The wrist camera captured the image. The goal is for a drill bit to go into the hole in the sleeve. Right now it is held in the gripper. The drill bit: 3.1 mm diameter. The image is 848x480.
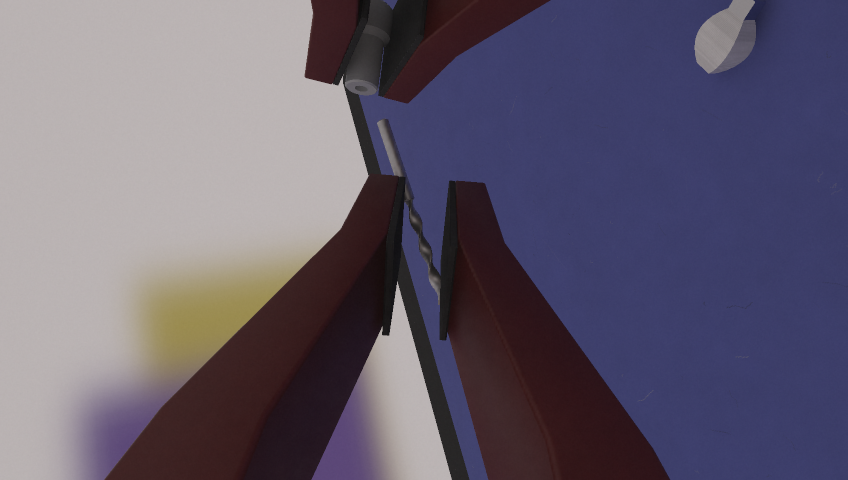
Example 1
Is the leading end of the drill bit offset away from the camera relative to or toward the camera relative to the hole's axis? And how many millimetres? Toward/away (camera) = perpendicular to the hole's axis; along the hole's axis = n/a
Toward, 3 mm
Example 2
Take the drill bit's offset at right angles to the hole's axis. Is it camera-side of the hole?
Yes.
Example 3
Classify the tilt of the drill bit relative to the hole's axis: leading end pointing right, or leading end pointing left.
Left
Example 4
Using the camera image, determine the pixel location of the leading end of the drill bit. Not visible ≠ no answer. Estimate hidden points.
[382, 120]
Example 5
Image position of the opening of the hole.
[361, 88]
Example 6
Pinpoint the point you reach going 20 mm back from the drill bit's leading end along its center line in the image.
[406, 193]
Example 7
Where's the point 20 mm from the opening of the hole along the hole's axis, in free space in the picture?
[351, 161]
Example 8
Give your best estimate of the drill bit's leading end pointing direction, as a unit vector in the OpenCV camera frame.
[-0.31, -0.94, 0.11]
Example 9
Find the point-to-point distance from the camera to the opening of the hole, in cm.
14.4 cm
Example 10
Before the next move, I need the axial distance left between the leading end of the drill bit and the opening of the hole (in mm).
9 mm
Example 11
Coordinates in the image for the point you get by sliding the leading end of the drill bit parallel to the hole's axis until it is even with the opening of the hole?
[386, 87]
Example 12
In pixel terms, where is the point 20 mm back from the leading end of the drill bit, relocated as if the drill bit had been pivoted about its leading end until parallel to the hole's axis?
[372, 196]
